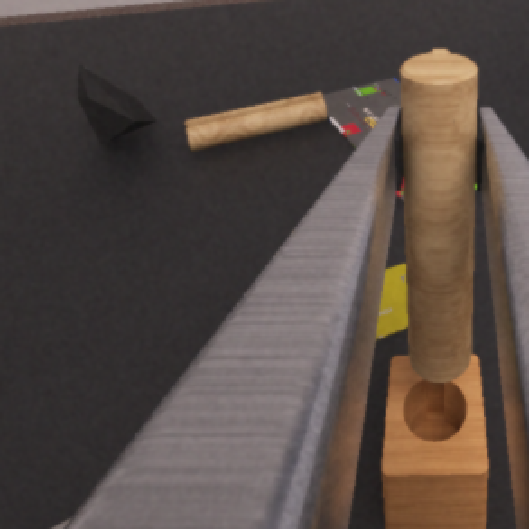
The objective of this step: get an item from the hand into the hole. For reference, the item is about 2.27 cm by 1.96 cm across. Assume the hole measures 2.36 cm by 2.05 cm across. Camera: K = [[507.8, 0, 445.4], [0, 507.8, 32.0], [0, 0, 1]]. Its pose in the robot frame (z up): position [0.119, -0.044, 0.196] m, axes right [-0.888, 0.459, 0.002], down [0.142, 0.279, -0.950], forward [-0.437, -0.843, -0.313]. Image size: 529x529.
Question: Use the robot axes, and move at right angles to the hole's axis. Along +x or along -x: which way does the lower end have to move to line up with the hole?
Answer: +x

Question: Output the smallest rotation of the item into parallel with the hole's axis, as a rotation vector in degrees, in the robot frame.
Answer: [0, 0, 0]

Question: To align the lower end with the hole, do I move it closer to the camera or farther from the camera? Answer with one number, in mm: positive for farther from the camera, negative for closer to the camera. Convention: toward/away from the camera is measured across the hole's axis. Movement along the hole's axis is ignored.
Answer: -2

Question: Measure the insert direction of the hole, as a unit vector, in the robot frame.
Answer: [0.00, 0.00, -1.00]

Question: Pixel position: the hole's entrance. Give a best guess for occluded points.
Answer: (435, 407)

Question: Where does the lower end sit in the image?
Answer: (440, 354)

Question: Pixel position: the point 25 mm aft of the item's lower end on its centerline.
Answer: (439, 291)

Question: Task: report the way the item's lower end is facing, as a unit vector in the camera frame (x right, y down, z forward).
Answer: [0.00, 0.95, 0.31]

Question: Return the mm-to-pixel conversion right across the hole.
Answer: 3.1

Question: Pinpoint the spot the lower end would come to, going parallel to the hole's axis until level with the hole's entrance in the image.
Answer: (440, 401)
